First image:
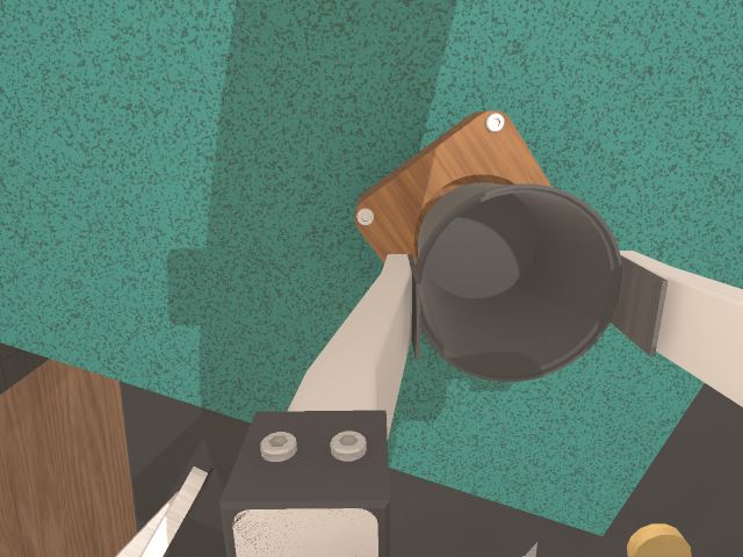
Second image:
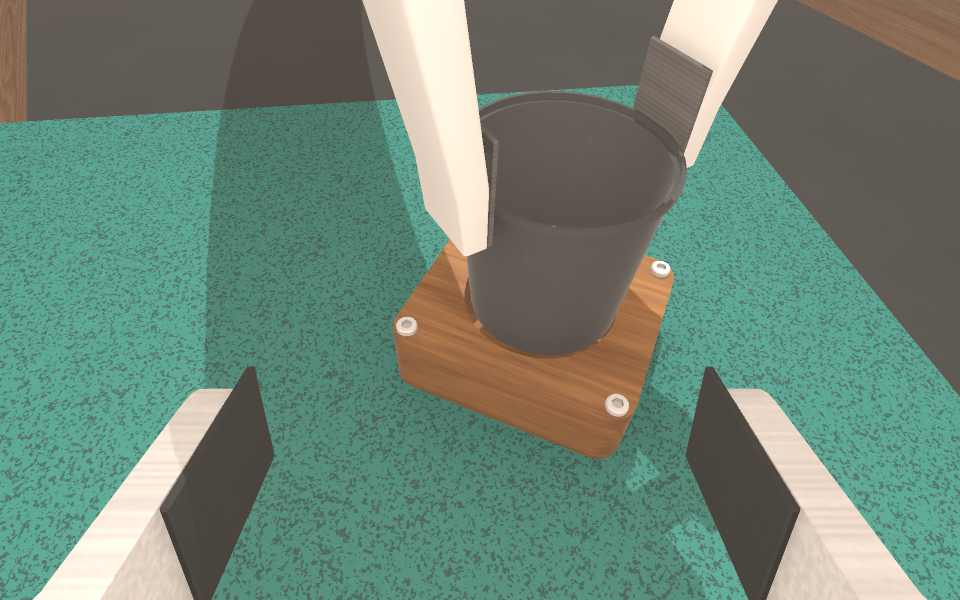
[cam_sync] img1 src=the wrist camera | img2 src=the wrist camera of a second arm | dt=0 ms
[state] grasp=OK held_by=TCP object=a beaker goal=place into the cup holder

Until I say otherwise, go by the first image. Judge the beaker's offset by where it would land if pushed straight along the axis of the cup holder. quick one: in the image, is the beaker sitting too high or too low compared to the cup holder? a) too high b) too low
b
